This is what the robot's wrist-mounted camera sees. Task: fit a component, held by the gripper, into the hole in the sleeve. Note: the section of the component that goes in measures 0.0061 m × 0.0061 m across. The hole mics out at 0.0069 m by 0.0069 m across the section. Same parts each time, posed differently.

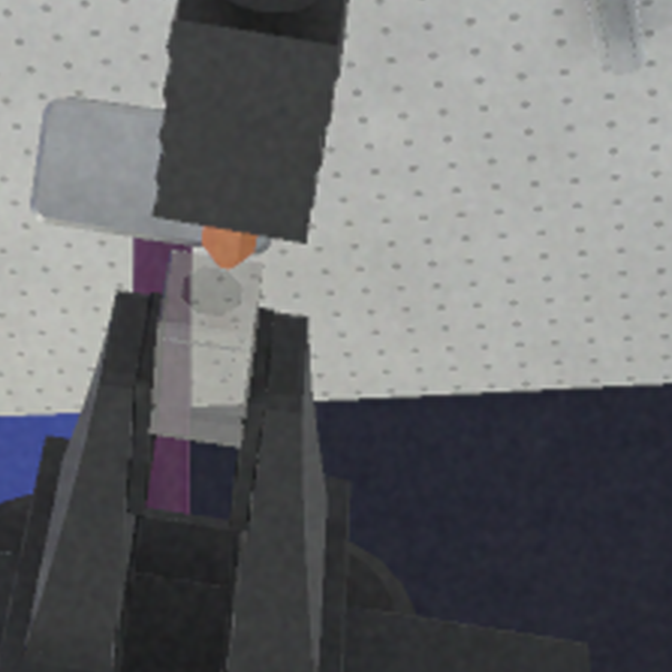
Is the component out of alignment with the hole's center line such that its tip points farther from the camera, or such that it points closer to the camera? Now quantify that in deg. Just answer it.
farther, 2°

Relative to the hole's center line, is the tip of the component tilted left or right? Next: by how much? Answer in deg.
left, 1°

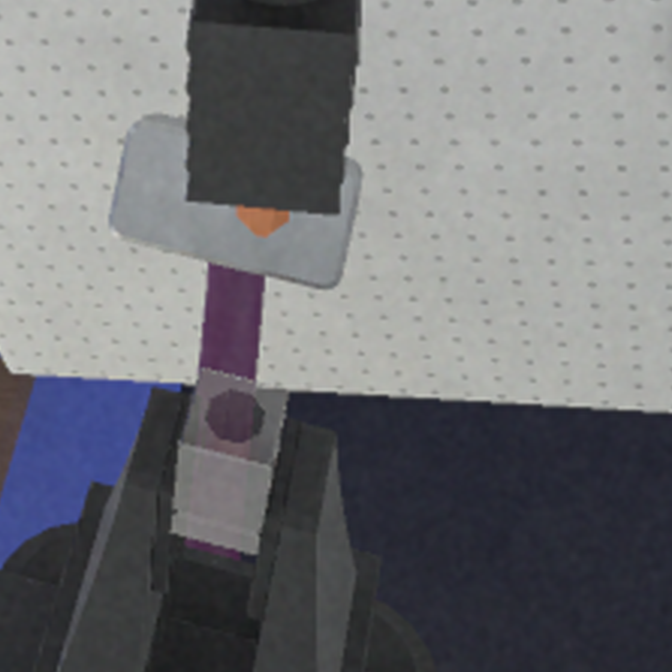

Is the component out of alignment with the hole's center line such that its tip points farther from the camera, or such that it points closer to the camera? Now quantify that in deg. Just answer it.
farther, 4°

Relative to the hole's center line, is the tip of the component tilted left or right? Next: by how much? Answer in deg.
right, 2°

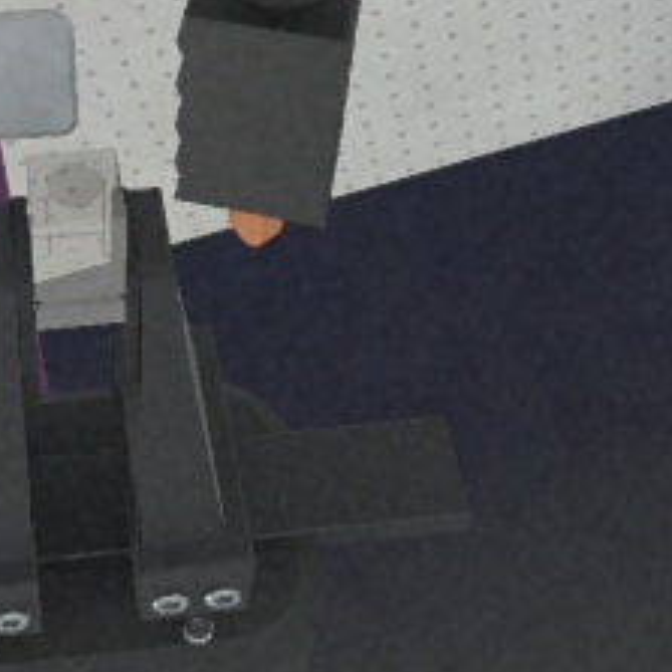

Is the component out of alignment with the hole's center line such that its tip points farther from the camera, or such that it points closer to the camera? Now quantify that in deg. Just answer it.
farther, 2°

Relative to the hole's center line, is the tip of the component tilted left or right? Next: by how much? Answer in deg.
right, 1°
